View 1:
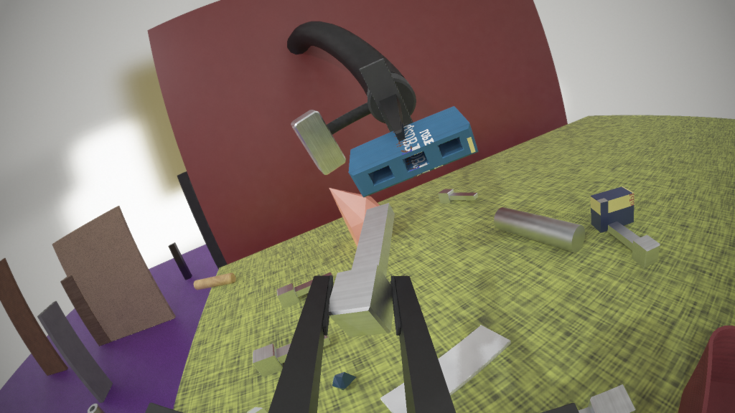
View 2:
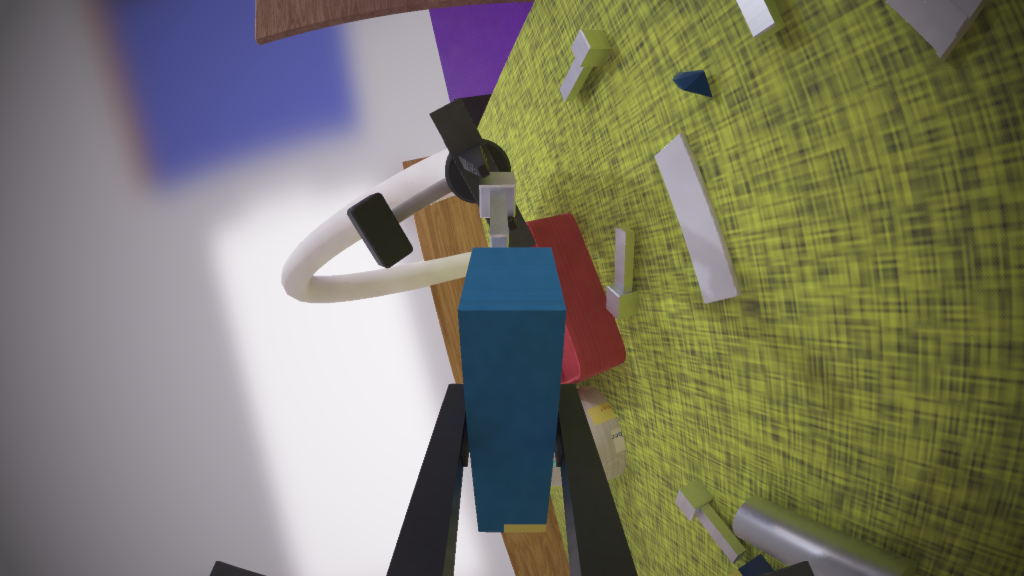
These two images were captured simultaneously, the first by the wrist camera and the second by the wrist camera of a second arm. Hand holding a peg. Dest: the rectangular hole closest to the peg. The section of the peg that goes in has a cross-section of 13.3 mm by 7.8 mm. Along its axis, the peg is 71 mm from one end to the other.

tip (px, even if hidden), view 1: (380, 210)
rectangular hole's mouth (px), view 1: (381, 175)
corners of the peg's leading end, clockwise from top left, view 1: (368, 209), (388, 203), (392, 212), (373, 217)
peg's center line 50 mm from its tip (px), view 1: (366, 282)
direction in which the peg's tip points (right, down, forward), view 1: [0.15, -0.60, 0.79]
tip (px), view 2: (499, 249)
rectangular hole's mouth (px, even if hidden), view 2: (509, 302)
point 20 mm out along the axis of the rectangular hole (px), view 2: (509, 276)
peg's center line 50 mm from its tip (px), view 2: (497, 201)
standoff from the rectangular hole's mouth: 45 mm
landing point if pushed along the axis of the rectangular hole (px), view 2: (495, 300)
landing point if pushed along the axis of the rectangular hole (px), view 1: (377, 170)
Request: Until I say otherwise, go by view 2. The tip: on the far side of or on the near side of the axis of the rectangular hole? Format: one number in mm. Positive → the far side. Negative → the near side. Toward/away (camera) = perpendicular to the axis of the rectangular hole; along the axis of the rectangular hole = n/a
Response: -1
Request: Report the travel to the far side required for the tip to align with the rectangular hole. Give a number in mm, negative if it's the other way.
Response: +1
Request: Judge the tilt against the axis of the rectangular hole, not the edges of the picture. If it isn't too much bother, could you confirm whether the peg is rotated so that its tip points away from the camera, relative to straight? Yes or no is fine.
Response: Yes
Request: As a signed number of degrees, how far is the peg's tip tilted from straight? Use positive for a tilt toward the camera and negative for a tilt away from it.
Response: -9°
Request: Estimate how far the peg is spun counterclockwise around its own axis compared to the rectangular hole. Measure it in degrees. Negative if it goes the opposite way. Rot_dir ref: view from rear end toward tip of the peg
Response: +1
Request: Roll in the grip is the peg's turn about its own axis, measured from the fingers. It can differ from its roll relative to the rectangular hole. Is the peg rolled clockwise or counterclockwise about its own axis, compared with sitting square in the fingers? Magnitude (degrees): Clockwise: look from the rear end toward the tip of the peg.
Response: counterclockwise, 27°
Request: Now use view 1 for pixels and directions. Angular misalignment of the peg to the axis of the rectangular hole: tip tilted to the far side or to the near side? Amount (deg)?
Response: near side, 1°
